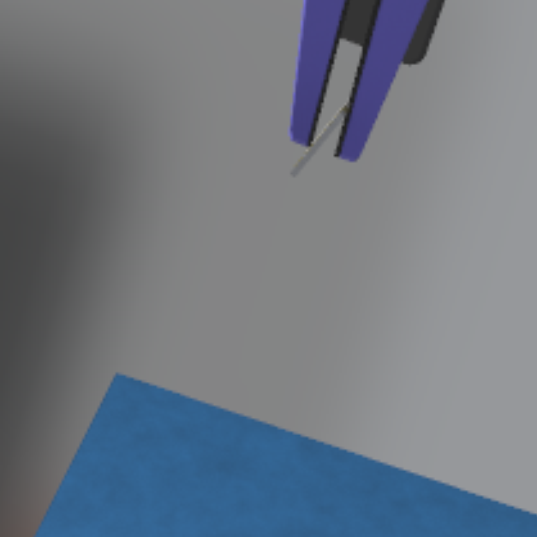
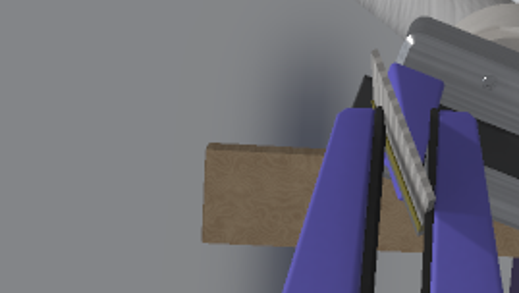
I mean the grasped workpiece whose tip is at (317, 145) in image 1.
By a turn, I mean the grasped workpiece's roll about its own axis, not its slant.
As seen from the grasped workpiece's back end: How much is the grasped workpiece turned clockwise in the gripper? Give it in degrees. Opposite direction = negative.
-24
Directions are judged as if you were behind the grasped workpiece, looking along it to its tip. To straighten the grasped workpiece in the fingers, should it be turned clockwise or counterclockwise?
Clockwise
